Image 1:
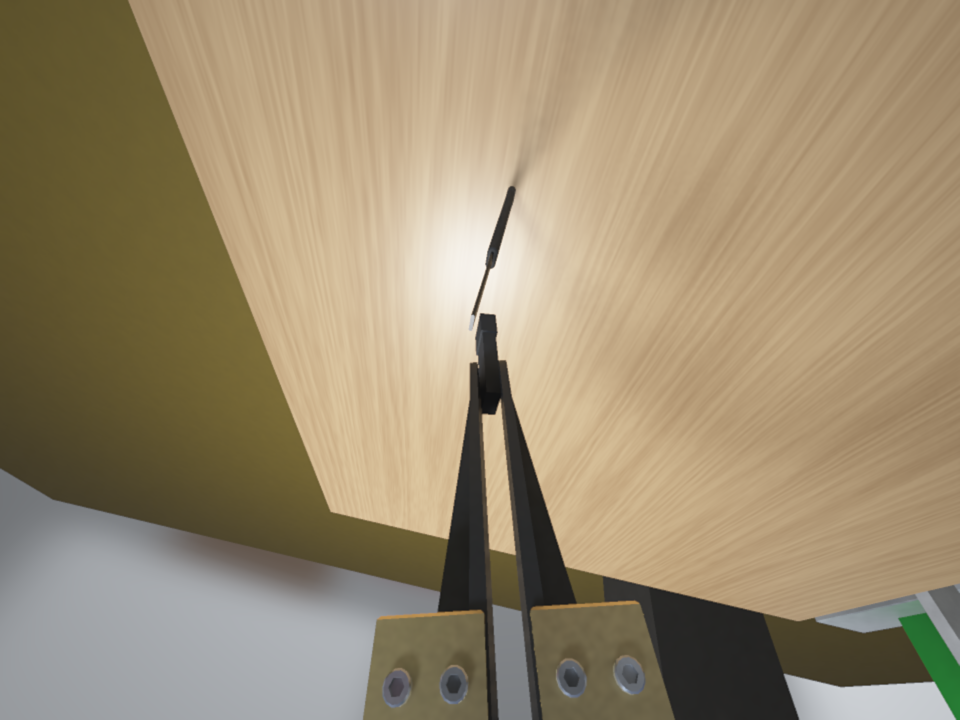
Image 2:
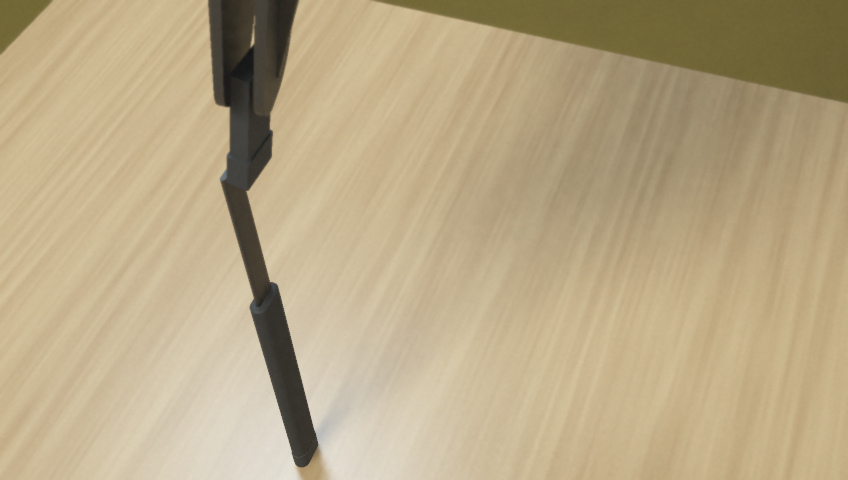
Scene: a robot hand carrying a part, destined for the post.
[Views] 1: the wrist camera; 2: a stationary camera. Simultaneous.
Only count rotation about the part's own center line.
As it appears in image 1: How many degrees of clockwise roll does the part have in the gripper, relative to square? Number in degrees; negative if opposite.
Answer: 13

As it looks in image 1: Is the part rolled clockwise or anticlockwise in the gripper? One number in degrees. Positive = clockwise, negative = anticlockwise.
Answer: 13

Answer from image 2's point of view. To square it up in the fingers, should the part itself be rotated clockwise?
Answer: No
